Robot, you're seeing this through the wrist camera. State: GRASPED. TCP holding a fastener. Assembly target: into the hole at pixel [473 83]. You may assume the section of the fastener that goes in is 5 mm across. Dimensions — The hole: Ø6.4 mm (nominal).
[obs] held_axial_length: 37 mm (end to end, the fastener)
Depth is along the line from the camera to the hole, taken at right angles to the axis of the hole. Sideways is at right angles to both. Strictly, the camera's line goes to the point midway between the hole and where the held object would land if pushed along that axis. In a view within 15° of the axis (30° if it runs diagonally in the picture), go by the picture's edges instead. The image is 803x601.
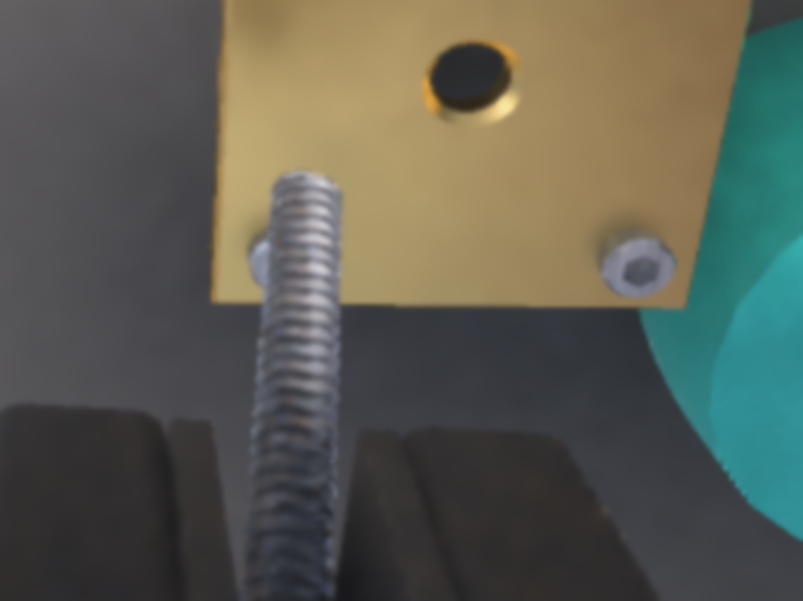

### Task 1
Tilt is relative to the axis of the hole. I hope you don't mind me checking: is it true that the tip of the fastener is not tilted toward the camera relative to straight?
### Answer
No

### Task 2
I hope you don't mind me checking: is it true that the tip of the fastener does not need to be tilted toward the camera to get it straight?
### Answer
Yes

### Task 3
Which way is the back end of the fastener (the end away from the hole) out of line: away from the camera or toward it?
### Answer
Away from the camera

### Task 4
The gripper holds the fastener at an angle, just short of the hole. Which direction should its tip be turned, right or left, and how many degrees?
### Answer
Left, 16 degrees

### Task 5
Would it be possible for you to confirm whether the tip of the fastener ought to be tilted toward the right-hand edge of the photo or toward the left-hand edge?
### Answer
It ought to be tilted toward the left-hand edge.

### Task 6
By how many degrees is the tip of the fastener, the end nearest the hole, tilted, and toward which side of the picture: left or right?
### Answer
16° to the right

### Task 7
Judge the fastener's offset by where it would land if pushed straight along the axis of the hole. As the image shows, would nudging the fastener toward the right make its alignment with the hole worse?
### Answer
No

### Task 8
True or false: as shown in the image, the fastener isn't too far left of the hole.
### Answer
False
